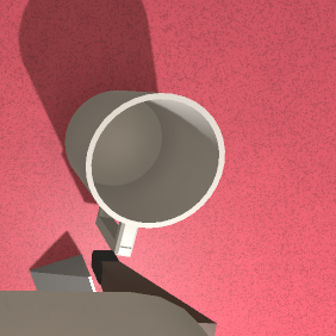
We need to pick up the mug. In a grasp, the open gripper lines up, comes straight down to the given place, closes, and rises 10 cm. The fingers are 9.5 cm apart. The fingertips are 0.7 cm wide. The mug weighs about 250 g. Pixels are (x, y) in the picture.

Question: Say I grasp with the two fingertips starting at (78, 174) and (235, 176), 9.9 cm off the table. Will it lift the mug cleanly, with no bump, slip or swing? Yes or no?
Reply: No
